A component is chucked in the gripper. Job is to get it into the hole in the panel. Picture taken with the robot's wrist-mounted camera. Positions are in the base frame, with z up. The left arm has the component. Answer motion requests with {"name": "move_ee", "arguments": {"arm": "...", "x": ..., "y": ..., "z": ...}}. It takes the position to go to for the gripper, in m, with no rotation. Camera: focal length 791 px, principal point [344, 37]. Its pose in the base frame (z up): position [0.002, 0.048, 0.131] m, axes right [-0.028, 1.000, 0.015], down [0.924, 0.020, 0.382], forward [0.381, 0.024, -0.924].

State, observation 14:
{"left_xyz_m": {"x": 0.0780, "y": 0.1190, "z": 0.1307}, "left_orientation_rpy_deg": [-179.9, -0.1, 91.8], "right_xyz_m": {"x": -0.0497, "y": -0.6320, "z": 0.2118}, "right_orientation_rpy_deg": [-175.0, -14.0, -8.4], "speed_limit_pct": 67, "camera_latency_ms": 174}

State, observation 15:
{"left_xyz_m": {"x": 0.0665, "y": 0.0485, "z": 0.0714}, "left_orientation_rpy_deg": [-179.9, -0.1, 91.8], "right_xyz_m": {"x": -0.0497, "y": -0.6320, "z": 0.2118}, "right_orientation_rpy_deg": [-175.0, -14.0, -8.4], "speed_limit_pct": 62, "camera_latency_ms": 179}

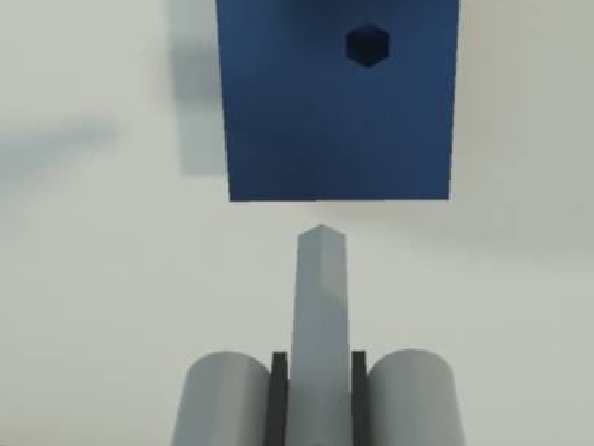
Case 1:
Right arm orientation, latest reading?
[-175.0, -14.0, -8.4]
